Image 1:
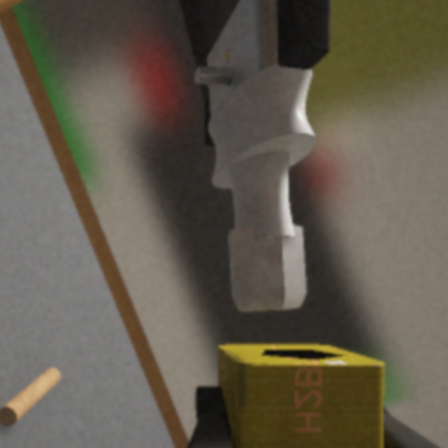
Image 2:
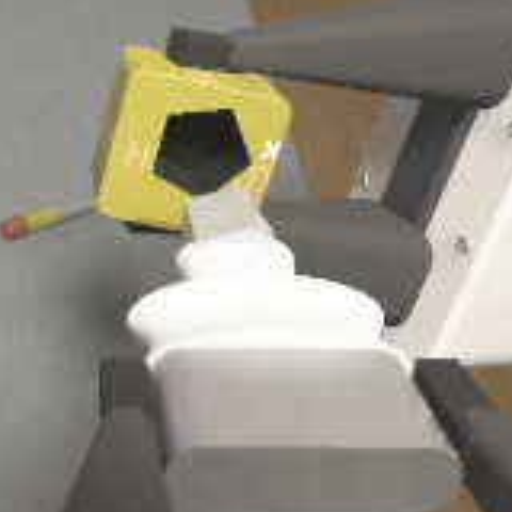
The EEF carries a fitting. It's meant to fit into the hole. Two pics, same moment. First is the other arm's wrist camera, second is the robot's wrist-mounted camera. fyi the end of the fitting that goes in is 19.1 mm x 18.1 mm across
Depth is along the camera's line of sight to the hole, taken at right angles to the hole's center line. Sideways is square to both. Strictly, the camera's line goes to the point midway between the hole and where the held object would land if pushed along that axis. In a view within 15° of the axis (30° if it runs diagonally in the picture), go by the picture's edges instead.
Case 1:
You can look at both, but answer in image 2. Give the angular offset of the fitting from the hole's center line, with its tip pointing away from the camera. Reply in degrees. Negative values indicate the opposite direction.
-2.9
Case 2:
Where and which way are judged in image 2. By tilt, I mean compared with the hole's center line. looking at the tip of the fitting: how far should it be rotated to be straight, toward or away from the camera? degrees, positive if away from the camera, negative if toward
+2.9°
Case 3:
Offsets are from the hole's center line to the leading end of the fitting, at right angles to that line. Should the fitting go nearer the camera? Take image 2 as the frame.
Yes
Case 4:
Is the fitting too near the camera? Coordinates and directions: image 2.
No
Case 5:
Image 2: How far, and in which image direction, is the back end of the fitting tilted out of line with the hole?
2.7° to the left
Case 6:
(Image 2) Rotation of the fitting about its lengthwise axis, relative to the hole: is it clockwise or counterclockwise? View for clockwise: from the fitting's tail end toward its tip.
Counterclockwise
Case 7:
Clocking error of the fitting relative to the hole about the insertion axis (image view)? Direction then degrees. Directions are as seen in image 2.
CCW 12.2 deg
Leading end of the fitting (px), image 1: (266, 309)
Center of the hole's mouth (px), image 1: (299, 353)
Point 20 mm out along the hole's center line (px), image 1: (299, 278)
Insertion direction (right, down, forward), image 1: [0.00, 1.00, 0.02]
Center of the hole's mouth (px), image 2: (201, 152)
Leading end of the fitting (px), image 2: (219, 220)
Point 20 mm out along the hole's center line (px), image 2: (219, 187)
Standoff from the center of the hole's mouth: 12 mm
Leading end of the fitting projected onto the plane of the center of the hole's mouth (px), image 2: (209, 197)
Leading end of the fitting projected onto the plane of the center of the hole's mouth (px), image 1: (266, 356)
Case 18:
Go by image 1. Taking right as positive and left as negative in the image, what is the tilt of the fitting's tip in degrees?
3.8°
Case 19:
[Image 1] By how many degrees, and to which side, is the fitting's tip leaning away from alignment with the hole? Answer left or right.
3.8 degrees, right
